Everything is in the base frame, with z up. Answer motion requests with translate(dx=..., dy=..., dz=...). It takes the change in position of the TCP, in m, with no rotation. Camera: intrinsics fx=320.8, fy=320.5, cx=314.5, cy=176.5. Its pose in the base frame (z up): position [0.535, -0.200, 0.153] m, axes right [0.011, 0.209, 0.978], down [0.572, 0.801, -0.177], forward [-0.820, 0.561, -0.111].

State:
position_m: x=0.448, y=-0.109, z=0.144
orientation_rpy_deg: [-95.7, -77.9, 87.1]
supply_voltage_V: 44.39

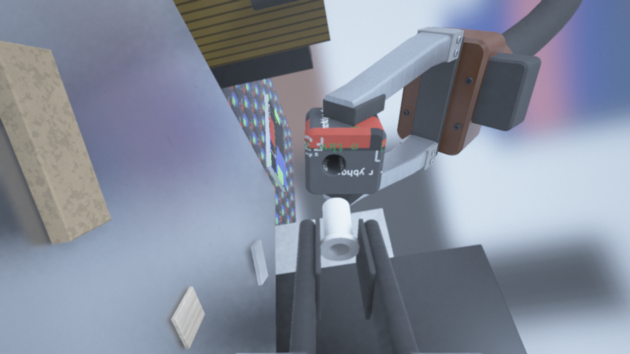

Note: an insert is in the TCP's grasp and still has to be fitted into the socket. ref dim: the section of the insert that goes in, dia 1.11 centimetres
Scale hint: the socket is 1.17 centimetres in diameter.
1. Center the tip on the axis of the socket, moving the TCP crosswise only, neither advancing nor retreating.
translate(dx=0.000, dy=-0.003, dz=0.001)
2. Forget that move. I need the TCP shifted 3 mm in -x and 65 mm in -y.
translate(dx=-0.003, dy=-0.065, dz=0.000)
